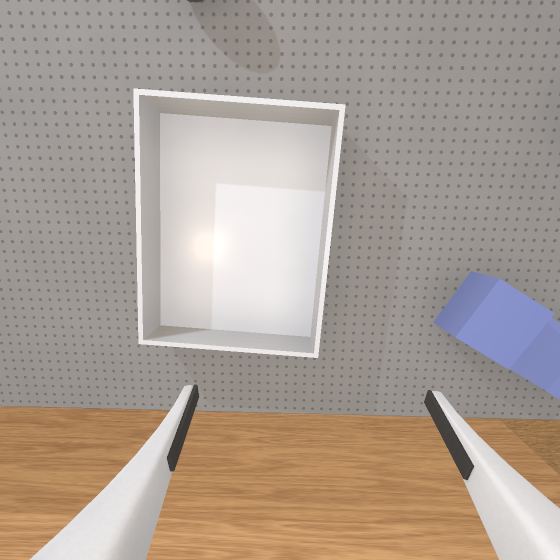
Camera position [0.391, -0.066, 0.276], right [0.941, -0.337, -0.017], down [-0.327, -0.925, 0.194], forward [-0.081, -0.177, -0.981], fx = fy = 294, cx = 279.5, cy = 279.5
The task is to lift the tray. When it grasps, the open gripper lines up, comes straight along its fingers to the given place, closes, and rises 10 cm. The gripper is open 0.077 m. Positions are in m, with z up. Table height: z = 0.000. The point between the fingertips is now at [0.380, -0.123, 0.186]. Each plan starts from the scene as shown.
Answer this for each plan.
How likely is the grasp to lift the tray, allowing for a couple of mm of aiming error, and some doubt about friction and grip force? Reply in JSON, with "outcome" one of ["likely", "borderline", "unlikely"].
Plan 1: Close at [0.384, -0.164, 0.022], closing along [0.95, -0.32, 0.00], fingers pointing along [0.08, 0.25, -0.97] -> {"outcome": "likely"}
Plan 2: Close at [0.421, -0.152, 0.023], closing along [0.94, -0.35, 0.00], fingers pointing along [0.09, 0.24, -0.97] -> {"outcome": "likely"}
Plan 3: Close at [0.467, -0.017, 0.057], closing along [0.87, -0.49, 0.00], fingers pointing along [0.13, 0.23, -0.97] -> {"outcome": "unlikely"}
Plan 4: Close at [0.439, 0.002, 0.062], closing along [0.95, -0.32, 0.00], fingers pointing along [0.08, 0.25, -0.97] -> {"outcome": "unlikely"}
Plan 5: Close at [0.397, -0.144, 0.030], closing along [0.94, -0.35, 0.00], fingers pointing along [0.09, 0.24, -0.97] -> {"outcome": "likely"}
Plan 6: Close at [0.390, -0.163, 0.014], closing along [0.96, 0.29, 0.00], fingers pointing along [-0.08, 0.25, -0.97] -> {"outcome": "unlikely"}
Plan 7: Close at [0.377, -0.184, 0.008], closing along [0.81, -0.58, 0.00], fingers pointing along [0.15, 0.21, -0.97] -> {"outcome": "unlikely"}
